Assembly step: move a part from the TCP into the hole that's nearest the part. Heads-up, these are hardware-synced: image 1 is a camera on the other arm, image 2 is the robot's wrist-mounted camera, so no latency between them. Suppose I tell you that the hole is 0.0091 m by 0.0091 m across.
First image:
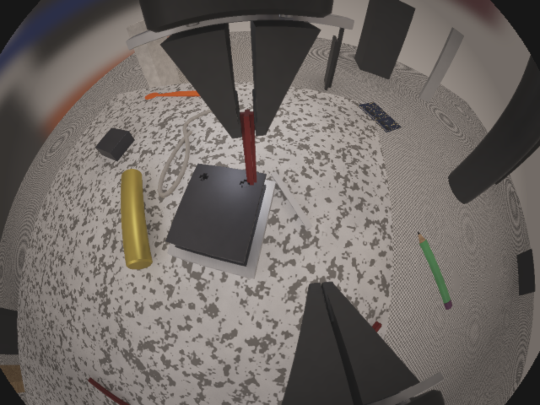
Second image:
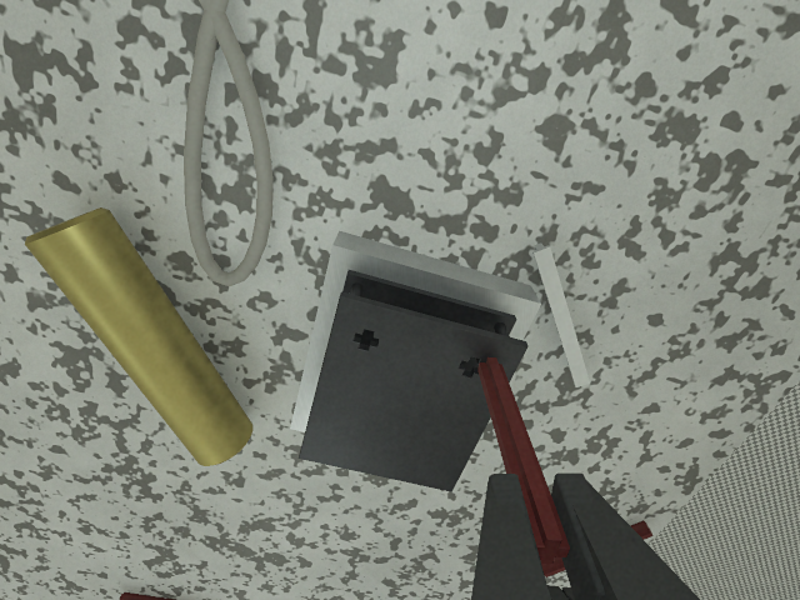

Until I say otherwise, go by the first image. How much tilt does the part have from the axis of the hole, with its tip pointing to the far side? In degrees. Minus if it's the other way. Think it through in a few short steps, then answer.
If it were straight, the part would be seen about 33° from end-on
It's seen about 36° from end-on
Its tail end leans 36 - 33 = 3° to the far side, so its tip points to the near side
Answer: -3

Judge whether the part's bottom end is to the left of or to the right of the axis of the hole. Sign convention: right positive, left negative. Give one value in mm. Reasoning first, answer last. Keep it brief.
Tip at (252, 181), hole at (244, 183)
Gap along the axis ≈ 1.0 mm
Pushed straight in, it lands at (252, 181)
Its miss has a component of 7.5 px right
Scale that way ≈ 1.06 px/mm
Offset = 7.5 / 1.06 = 7.1 mm
Answer: 7.1

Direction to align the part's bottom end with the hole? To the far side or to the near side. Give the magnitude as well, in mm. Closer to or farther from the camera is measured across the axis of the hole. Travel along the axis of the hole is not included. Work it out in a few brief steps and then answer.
The first image: tip at (252, 181), hole at (244, 183)
The second image: tip at (489, 366), hole at (471, 367)
Let g be the gap along the axis, d the offset away from the first image's camera, and s the offset to the right in the first image
s ≈ 7.0 mm
In the first image it looks 0.9 mm out along the axis: 0.55 g + 0.84 d - 0.03 s = 0.9
In the second image it looks 0.9 mm out along the axis: 0.61 g - 0.79 d + 0.12 s = 0.9
Solving: g = 1.0 mm, d = 0.7 mm
Answer: 0.7 mm to the near side

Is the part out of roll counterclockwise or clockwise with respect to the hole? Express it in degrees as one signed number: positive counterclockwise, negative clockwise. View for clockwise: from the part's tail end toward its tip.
11

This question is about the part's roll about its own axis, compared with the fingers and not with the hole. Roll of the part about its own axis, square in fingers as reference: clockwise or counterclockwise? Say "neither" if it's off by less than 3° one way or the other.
Clockwise

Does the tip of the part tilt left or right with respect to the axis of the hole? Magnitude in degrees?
1° left
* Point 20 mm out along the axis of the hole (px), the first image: (242, 171)
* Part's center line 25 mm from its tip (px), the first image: (250, 163)
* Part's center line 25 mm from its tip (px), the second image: (503, 408)
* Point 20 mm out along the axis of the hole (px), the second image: (478, 401)
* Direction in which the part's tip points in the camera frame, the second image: [0.00, -0.43, 0.91]
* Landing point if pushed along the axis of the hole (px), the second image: (489, 365)

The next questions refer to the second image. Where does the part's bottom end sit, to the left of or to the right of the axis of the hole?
Right

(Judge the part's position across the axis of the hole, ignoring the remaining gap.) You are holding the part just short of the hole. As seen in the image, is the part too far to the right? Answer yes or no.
Yes

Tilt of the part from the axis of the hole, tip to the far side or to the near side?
Far side

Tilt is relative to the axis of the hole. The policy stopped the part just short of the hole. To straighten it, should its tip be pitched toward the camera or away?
Its tip should be pitched toward the camera.
